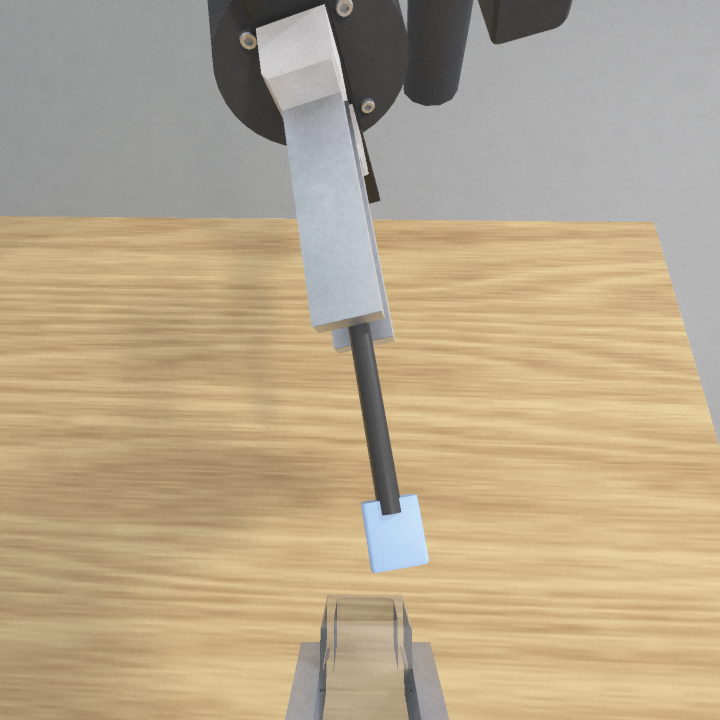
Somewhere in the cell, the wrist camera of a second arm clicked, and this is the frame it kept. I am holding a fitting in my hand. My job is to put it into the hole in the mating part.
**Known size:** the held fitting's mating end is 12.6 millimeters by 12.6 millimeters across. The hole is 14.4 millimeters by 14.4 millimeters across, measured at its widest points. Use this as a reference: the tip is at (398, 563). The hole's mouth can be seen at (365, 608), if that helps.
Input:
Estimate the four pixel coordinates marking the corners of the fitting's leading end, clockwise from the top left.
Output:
(371, 563), (420, 554), (428, 563), (373, 573)
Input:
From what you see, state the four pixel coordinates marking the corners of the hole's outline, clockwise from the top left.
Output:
(337, 597), (393, 597), (398, 621), (333, 621)
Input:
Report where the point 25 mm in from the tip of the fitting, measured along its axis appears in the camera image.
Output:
(379, 451)
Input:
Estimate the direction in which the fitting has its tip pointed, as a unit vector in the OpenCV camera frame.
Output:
[0.16, 0.95, -0.27]
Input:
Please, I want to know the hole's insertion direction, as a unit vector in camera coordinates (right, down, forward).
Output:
[0.00, 0.98, -0.18]
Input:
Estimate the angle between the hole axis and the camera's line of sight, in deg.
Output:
70
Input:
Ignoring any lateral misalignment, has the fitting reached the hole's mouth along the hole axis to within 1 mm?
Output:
no
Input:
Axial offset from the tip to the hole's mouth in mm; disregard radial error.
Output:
12.4 mm
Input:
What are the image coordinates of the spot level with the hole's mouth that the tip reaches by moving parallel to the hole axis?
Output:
(399, 624)
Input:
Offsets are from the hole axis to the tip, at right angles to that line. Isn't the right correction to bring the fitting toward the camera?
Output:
No
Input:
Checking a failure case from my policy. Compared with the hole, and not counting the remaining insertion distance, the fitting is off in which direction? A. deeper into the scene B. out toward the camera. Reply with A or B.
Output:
B
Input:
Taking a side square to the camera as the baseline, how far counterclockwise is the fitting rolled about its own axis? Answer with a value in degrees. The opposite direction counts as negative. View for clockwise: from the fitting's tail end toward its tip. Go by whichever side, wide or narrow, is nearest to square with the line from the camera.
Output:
3
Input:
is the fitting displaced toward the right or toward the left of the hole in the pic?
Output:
toward the right
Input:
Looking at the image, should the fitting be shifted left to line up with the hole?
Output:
Yes
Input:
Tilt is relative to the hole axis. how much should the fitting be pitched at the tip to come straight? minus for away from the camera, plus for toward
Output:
-5°
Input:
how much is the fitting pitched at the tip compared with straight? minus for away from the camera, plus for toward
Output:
+5°
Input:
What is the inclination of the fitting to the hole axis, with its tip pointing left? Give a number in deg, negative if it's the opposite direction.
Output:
-9
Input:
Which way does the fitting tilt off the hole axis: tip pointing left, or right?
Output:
right
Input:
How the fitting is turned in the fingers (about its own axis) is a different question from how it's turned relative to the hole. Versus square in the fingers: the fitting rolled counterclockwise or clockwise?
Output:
counterclockwise
